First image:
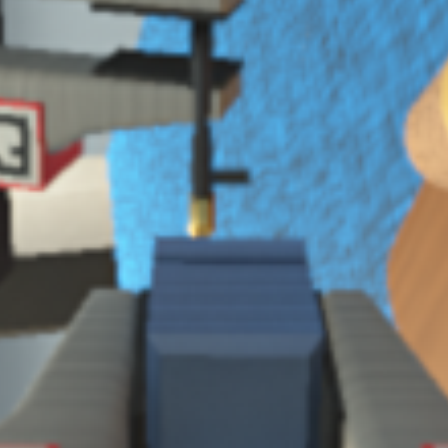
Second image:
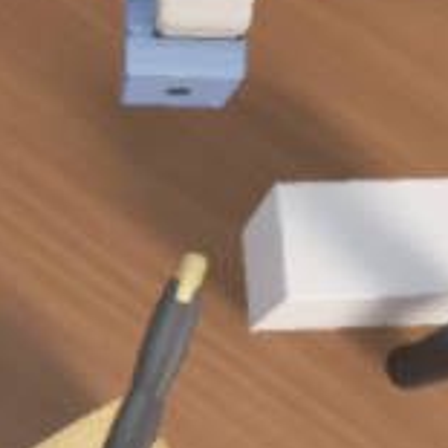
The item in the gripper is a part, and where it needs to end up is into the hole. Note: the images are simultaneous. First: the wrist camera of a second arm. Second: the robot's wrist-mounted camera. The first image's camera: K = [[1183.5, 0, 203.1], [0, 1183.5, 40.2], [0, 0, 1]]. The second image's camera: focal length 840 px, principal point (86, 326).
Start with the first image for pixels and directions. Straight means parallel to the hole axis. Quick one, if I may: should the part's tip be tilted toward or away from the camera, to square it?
Toward
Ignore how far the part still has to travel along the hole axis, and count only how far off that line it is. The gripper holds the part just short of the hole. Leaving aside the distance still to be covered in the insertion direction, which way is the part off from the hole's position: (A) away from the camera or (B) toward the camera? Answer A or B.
A
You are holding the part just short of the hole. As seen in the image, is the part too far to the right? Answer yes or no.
No
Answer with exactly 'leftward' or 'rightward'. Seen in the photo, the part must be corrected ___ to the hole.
rightward
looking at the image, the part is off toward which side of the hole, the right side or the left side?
the left side
